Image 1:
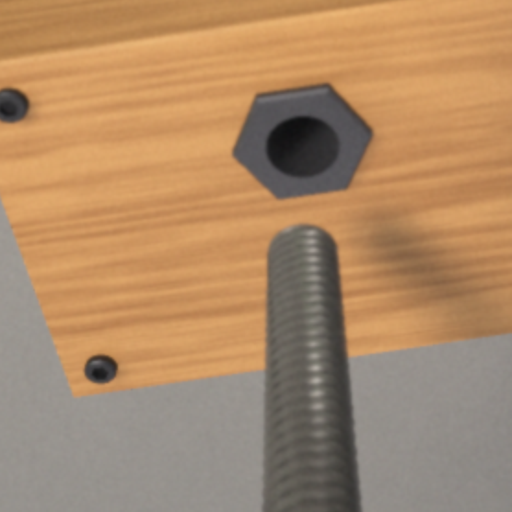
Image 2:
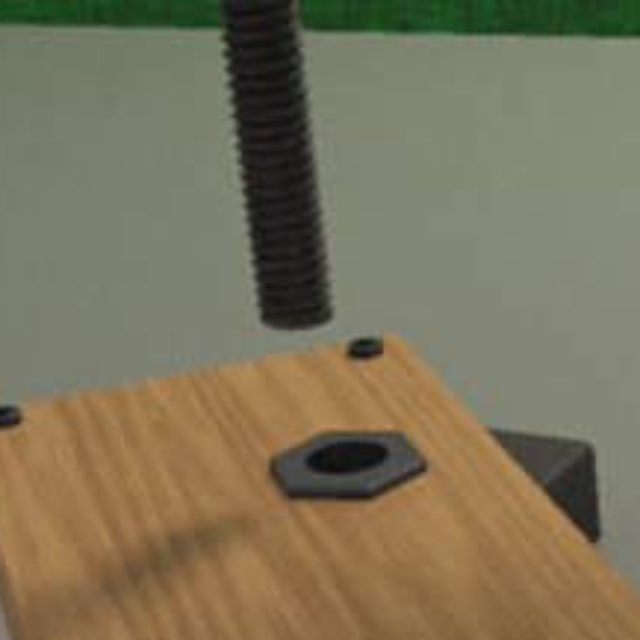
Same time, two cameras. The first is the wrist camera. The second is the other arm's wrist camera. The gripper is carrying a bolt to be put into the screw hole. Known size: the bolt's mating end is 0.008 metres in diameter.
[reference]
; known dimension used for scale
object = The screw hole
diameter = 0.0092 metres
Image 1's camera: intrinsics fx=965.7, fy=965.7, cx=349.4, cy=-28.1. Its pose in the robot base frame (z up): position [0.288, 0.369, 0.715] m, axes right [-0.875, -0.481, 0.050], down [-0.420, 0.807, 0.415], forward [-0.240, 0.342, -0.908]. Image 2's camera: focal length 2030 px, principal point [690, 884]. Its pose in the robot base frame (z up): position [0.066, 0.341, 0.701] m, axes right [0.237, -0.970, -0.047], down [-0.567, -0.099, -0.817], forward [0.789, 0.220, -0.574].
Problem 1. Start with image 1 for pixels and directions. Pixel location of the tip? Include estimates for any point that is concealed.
[302, 251]
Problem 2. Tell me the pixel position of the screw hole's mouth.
[302, 147]
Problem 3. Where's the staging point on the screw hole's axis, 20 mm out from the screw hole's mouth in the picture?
[303, 258]
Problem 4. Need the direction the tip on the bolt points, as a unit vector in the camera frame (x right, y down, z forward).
[-0.07, -0.38, 0.92]
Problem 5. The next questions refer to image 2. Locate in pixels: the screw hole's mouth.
[346, 457]
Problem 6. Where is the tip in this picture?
[297, 318]
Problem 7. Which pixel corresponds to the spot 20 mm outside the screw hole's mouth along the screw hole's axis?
[318, 273]
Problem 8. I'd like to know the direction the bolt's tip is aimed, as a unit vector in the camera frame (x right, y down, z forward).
[0.01, 0.81, 0.58]
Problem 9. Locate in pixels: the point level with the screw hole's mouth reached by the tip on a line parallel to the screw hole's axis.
[320, 460]
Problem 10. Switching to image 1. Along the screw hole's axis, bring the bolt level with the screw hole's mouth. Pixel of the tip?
[301, 166]
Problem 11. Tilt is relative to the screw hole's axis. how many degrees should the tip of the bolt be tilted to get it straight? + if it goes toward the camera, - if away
+2°
